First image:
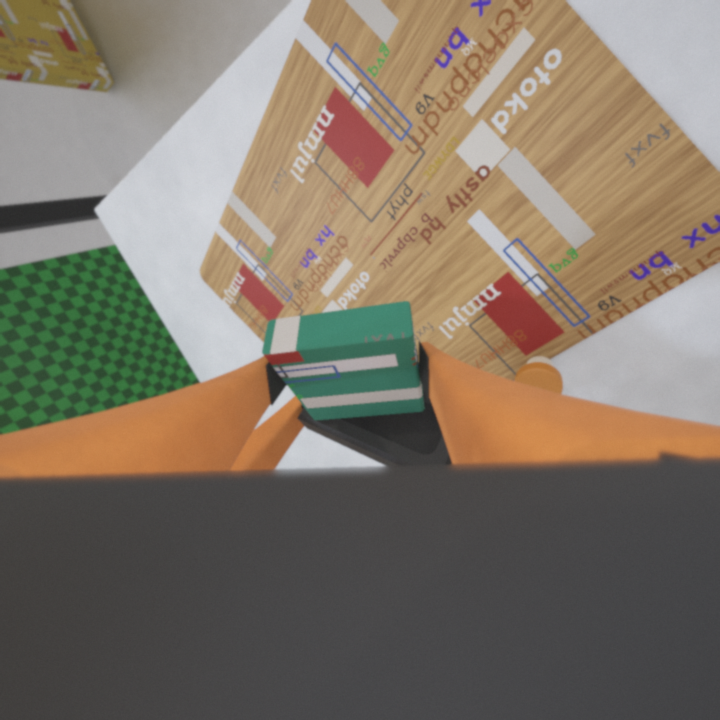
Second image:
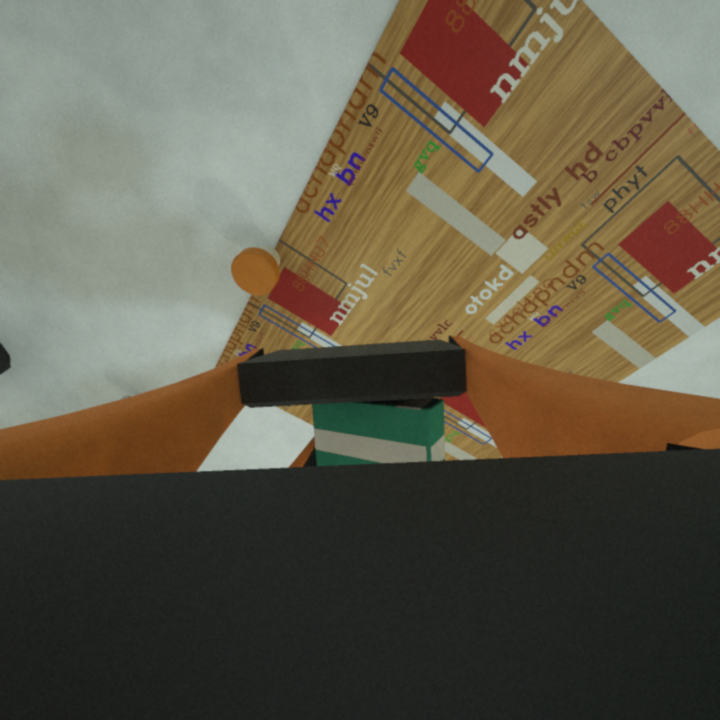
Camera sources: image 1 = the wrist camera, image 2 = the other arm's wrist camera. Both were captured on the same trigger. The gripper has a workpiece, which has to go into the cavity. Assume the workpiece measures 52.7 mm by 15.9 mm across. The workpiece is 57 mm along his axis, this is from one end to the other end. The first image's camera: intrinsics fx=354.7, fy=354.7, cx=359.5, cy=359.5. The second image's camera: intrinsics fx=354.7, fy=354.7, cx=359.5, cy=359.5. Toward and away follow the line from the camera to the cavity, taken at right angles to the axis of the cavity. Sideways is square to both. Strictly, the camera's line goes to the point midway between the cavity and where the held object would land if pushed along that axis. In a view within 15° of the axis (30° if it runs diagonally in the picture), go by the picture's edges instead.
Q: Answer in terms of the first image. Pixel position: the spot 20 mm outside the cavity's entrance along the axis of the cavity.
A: [372, 391]

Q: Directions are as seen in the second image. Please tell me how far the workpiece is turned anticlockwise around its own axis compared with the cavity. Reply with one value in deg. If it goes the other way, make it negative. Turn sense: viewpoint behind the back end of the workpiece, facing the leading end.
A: +28

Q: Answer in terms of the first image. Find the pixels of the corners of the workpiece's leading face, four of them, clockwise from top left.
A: [316, 392], [420, 382], [423, 410], [314, 420]

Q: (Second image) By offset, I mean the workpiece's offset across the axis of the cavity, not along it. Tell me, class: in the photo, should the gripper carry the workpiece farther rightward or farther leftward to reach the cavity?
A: It should carry it farther leftward.

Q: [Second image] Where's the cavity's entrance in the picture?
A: [354, 391]

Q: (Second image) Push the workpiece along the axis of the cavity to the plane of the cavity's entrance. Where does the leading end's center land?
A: [373, 390]

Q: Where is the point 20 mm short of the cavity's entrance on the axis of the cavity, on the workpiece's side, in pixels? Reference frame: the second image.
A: [358, 440]

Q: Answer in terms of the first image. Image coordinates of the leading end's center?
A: [367, 401]

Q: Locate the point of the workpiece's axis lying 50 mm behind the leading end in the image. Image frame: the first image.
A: [340, 338]

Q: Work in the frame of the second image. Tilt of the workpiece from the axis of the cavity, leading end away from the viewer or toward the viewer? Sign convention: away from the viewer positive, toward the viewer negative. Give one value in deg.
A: -1

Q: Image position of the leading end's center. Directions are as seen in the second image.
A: [373, 397]

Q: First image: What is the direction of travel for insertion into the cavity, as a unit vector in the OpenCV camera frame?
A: [0.24, 0.53, 0.81]

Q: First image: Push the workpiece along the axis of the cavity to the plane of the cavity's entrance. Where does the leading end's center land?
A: [368, 403]

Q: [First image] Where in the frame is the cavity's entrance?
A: [381, 410]

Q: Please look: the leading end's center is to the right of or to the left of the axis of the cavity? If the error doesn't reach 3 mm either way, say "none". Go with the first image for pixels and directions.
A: Left

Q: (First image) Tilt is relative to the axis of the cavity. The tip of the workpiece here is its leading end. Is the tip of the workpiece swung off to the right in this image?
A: No.

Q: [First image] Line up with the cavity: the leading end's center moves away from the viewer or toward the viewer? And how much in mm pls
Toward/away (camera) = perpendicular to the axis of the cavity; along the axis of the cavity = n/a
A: Toward, 6.3 mm

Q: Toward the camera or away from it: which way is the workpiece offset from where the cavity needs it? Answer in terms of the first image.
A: Away
